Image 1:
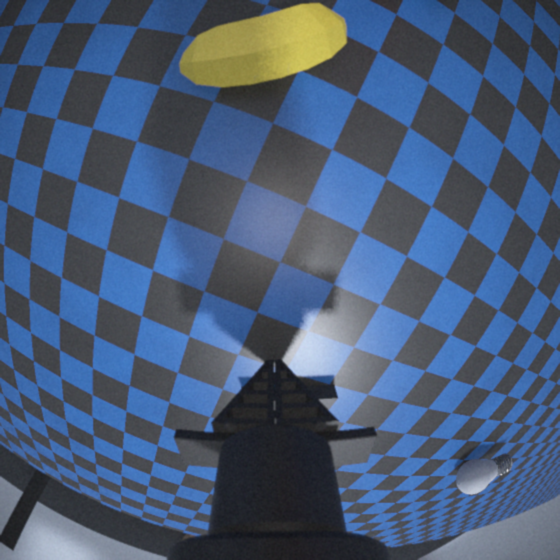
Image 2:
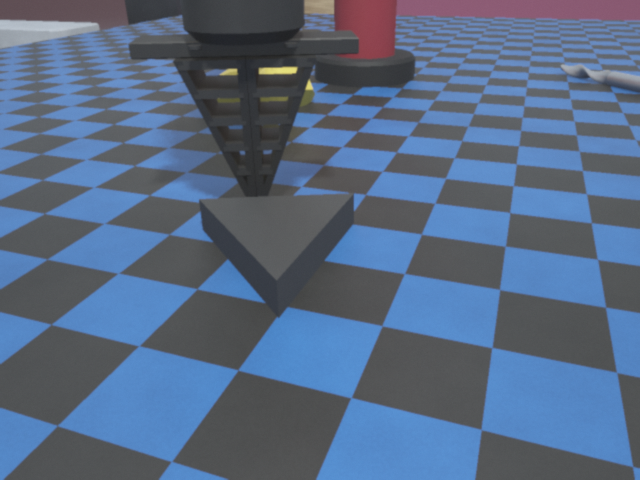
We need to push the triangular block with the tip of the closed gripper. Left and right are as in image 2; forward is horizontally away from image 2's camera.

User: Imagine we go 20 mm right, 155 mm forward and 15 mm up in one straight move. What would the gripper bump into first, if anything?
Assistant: Nothing
